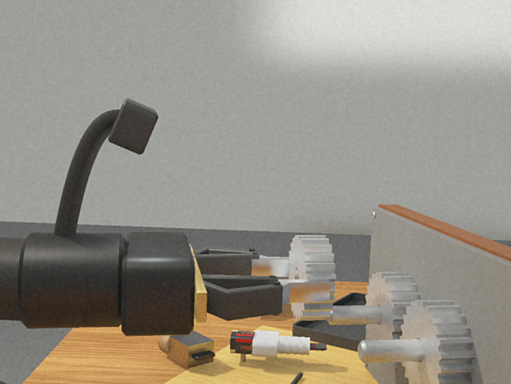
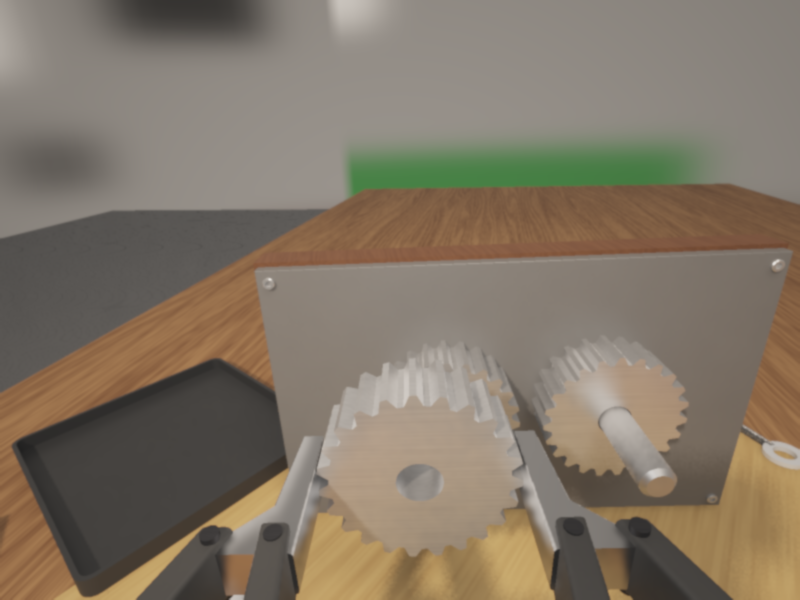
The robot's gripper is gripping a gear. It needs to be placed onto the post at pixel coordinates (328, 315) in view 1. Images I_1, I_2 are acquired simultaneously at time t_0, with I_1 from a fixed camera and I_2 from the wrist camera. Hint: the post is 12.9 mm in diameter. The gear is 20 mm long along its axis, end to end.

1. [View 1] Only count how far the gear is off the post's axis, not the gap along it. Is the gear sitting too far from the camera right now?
Yes
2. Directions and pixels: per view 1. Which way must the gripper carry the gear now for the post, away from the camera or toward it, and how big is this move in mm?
Toward the camera, 6 mm.
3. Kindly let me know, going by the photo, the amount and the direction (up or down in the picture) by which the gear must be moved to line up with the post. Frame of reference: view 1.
Down, 27 mm
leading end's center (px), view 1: [324, 277]
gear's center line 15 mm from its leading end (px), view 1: [303, 277]
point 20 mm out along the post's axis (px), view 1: [300, 316]
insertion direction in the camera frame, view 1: [0.99, 0.01, 0.17]
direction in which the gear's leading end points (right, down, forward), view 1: [0.99, 0.01, 0.17]
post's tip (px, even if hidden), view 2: [458, 490]
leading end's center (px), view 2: [418, 437]
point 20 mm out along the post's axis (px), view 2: [465, 540]
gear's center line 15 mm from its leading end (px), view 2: [419, 470]
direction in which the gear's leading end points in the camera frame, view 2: [0.02, -0.37, 0.93]
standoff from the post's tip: 0 mm
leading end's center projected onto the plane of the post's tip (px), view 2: [418, 436]
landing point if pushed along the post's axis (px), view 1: [324, 277]
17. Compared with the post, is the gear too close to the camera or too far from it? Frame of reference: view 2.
Too close
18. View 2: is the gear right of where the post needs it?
no
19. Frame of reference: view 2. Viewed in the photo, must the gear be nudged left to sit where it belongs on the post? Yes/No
No
